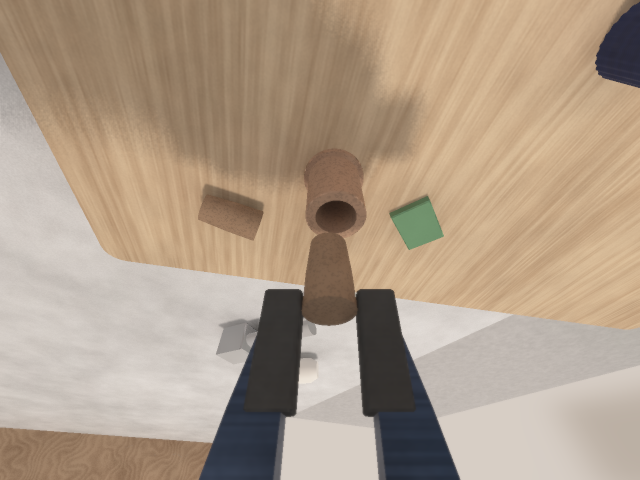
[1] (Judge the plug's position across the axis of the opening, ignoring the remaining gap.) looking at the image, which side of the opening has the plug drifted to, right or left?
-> left

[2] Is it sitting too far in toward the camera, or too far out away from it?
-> Too far out away from it

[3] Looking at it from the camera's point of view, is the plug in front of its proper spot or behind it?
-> behind

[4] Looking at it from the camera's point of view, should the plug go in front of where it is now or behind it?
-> front
